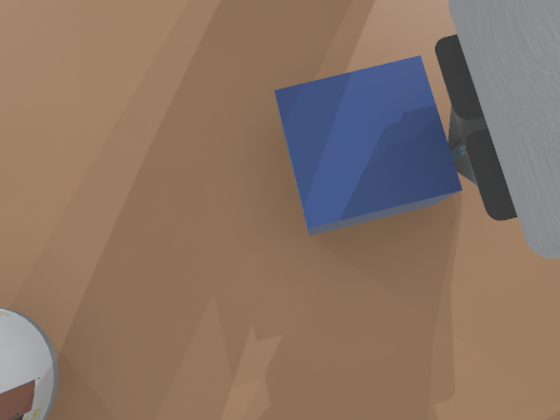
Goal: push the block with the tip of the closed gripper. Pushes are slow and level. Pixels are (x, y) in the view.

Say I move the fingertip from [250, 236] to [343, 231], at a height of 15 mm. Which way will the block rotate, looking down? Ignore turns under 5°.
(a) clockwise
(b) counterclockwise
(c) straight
b
